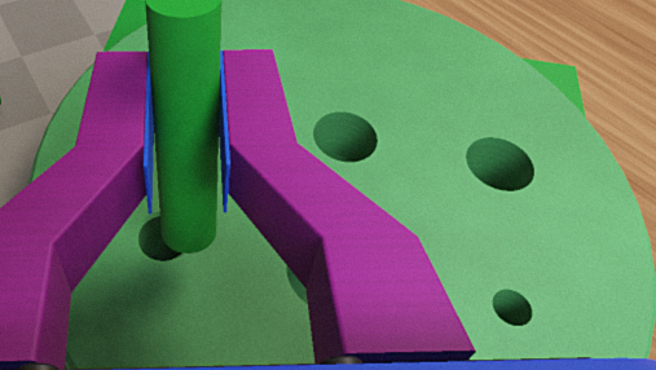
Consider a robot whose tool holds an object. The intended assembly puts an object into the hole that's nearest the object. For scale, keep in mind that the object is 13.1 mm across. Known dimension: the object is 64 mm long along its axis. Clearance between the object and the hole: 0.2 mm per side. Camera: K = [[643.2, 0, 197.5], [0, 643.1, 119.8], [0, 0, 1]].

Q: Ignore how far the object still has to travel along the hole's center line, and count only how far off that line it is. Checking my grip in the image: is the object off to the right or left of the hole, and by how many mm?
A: Right, 6 mm

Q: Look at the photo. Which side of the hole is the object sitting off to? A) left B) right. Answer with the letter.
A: B

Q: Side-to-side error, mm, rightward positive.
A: 6 mm

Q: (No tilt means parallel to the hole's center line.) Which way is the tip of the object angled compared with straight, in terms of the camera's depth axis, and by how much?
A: Toward the camera, 9°

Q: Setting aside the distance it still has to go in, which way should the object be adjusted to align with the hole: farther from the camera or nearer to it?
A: Farther

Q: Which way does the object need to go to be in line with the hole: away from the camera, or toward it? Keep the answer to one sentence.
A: It needs to go away from the camera.

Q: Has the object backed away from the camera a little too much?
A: No
